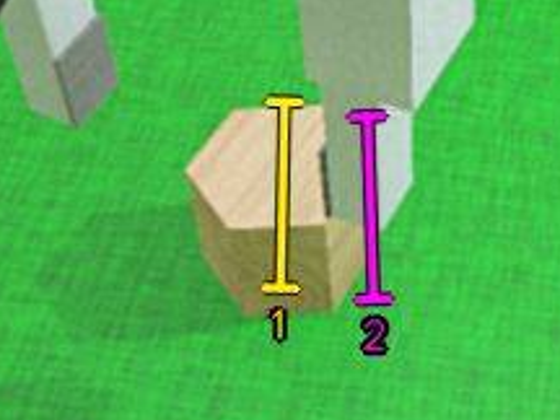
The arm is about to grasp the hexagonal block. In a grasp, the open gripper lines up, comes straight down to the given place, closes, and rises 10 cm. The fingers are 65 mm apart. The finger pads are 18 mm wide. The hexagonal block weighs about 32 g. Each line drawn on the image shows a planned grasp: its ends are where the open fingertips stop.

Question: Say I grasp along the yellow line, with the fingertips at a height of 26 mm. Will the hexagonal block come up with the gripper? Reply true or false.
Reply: true
